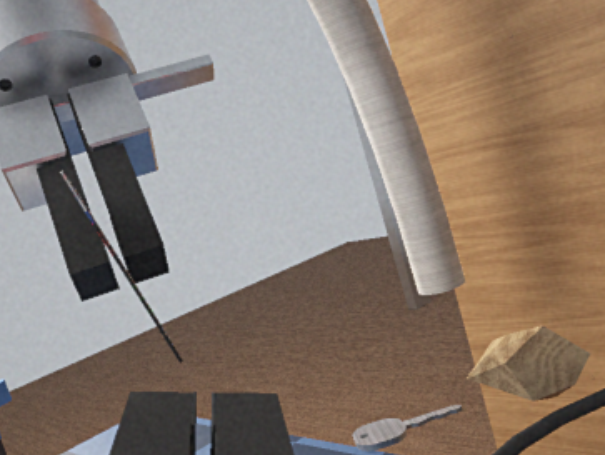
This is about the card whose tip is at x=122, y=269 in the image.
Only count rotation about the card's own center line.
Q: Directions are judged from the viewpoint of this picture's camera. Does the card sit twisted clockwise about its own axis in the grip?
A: No
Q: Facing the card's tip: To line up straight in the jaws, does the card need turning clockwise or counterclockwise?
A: Clockwise
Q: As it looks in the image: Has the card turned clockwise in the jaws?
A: No
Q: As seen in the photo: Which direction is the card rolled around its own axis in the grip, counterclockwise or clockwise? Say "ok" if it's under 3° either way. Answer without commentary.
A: Counterclockwise
